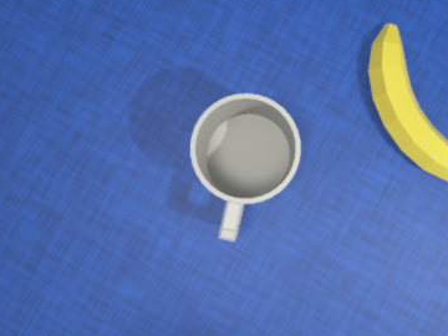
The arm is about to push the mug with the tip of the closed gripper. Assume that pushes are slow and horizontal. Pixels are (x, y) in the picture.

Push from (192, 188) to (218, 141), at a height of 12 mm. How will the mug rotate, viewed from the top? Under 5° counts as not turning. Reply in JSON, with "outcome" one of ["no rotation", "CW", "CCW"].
{"outcome": "CW"}
